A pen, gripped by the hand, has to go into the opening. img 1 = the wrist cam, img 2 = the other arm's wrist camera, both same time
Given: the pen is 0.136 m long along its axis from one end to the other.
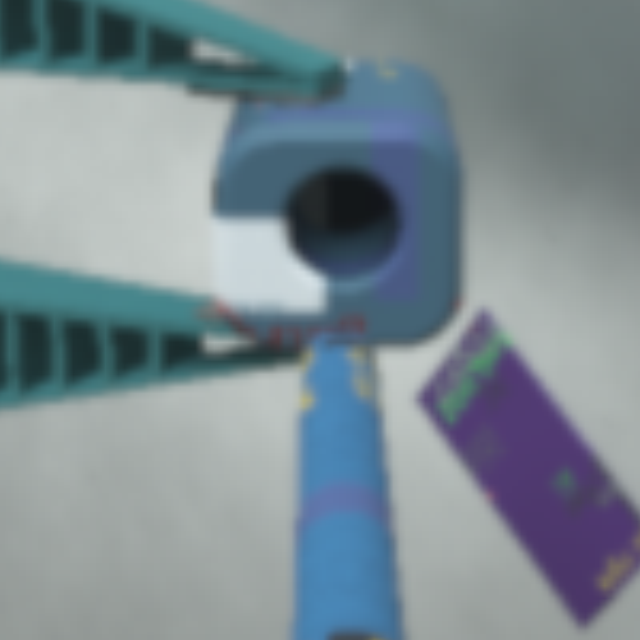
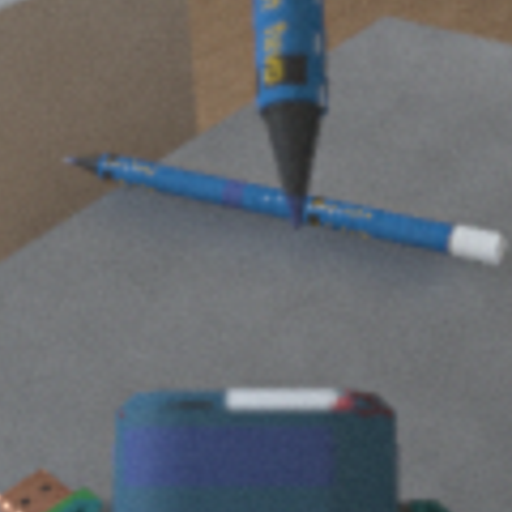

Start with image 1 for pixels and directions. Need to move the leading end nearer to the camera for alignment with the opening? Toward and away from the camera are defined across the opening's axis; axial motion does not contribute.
Yes
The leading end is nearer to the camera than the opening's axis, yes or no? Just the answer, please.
No
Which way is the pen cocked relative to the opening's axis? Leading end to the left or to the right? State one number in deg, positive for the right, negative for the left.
-1
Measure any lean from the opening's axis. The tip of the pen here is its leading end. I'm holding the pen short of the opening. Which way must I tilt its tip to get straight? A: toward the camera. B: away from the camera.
A
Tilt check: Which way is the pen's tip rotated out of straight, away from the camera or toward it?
The tip is rotated 2° away from the camera.
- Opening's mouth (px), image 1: (343, 227)
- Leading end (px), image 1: (338, 329)
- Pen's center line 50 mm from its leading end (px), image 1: (344, 503)
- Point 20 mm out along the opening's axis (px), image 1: (341, 276)
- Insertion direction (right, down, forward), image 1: [0.01, -0.23, 0.97]
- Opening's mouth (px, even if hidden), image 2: (239, 403)
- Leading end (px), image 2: (297, 228)
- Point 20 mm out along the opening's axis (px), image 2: (240, 222)
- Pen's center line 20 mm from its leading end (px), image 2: (291, 58)
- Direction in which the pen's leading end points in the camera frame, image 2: [0.03, 0.98, -0.20]
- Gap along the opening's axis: 19.2 mm
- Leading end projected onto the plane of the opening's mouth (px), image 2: (298, 402)
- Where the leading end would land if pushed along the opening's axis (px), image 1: (339, 278)
